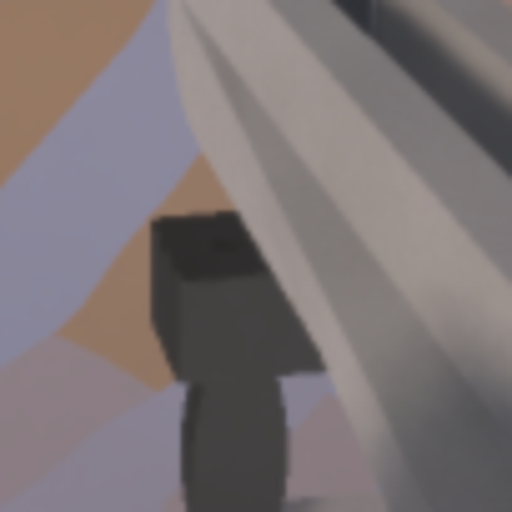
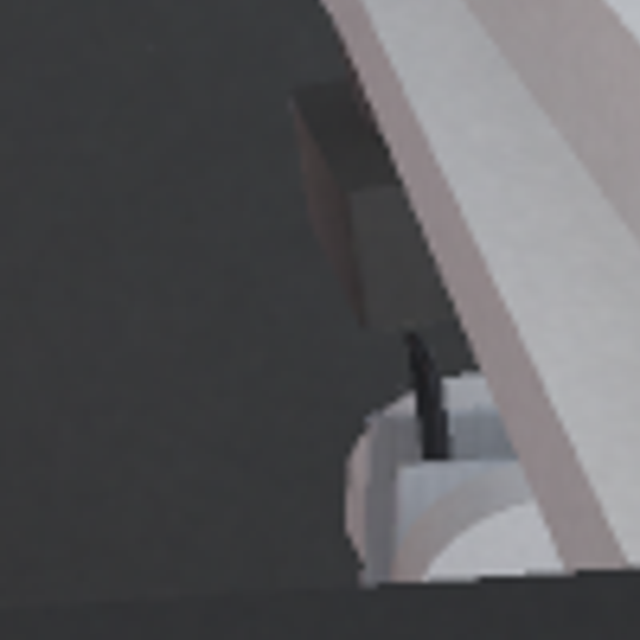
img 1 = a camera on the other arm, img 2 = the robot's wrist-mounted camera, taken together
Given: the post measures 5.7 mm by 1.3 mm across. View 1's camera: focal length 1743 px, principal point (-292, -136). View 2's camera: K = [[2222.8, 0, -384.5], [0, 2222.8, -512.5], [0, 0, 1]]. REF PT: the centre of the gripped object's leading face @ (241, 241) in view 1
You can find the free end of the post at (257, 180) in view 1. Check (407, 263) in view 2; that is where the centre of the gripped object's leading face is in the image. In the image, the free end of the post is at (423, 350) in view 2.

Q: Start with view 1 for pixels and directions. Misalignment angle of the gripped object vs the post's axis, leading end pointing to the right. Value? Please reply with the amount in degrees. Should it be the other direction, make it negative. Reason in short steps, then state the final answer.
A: Leading end at (241, 241)
30 mm back along its center line: (233, 461)
If it were straight, that would be at (234, 464)
The difference has a component of 1.6 px to the left
At about 9.21 px/mm, that's 1.6 / 9.21 = 0.2 mm
Its back end leans asin(0.2 / 30) = 0° that way
Answer: 0
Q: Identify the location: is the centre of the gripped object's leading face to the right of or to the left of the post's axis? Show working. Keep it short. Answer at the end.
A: Leading end at (241, 241), post at (257, 180)
Gap along the axis ≈ 7.6 mm
Pushed straight on, it lands at (242, 181)
Its miss has a component of 14.3 px to the left
Scale that way ≈ 9.89 px/mm
Offset = 14.3 / 9.89 = 1.4 mm
Answer: Left
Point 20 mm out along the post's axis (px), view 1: (252, 336)
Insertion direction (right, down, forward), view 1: [-0.09, -0.93, -0.37]
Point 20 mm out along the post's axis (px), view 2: (397, 144)
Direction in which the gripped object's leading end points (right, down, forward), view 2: [0.21, 0.95, 0.23]
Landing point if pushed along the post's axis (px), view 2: (416, 339)
